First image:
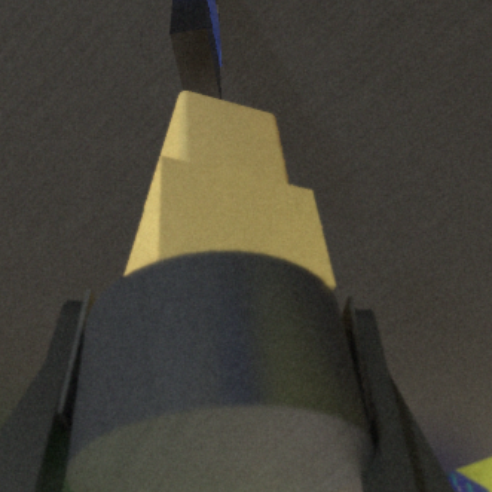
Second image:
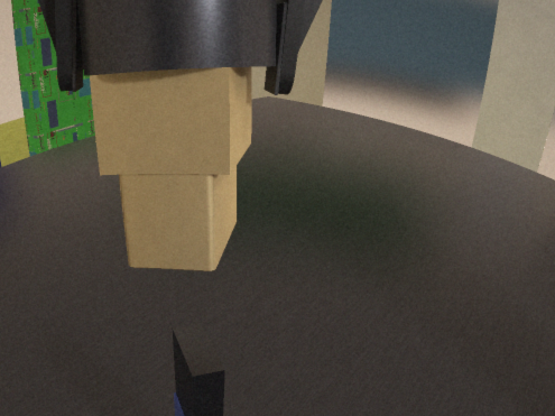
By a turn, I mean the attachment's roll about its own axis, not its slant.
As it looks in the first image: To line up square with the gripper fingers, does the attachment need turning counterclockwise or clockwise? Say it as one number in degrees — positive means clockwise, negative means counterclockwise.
-17
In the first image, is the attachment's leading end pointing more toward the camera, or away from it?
Away
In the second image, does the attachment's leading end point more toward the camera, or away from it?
Away
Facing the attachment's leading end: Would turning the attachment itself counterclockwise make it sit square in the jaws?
No
